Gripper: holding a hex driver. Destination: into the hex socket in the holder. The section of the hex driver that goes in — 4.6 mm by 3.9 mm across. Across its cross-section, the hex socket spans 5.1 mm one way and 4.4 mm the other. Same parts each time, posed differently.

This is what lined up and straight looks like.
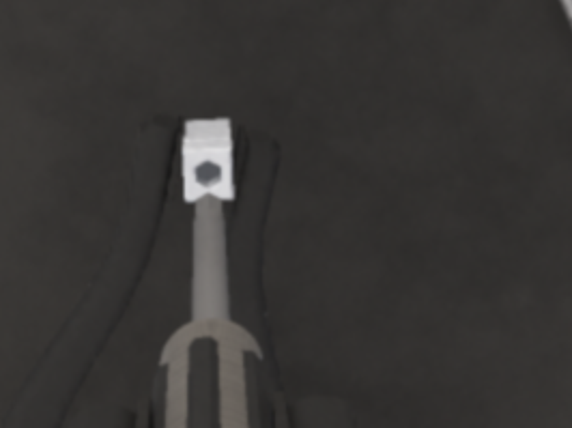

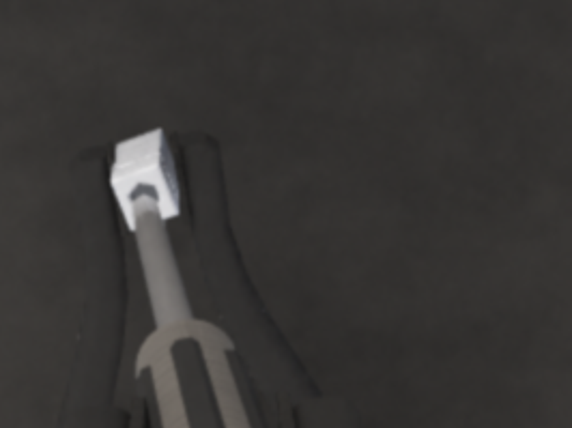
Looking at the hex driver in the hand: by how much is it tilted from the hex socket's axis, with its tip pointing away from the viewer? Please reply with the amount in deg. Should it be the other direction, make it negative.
+2
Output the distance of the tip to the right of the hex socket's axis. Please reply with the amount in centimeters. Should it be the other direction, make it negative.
+0.01
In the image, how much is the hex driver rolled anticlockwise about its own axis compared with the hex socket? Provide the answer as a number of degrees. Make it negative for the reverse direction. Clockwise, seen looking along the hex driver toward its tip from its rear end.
-18
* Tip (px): (144, 208)
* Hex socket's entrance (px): (144, 197)

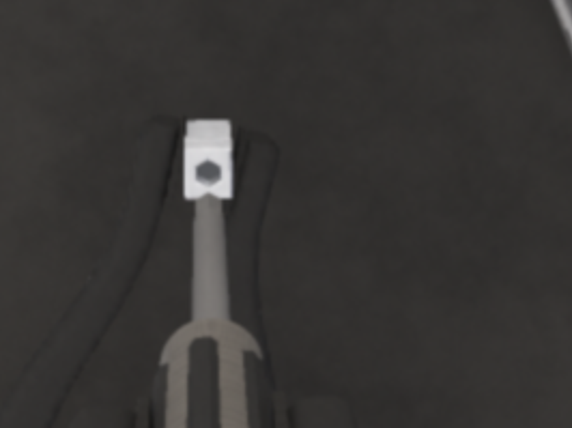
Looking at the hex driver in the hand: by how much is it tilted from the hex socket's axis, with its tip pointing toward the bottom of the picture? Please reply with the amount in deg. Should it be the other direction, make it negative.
0
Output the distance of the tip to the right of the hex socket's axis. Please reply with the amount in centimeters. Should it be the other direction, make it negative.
0.00
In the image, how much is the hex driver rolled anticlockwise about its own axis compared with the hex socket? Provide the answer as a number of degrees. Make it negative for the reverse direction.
+1
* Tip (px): (208, 205)
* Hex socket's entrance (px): (208, 174)

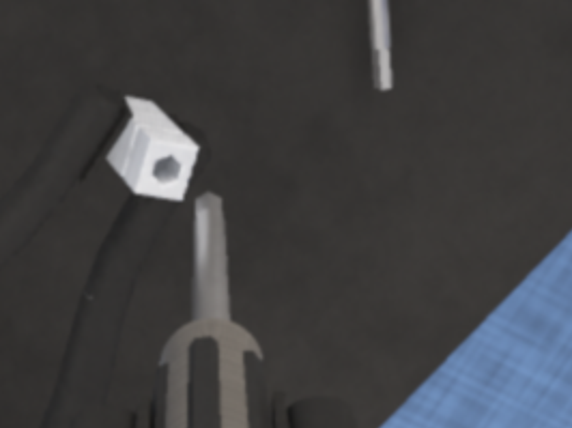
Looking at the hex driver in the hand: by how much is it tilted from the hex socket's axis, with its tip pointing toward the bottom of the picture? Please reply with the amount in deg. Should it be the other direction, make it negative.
+8
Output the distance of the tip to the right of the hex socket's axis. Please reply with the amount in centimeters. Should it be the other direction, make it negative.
+0.59
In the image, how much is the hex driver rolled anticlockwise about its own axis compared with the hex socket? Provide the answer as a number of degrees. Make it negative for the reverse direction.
+19
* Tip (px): (208, 205)
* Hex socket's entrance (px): (167, 171)
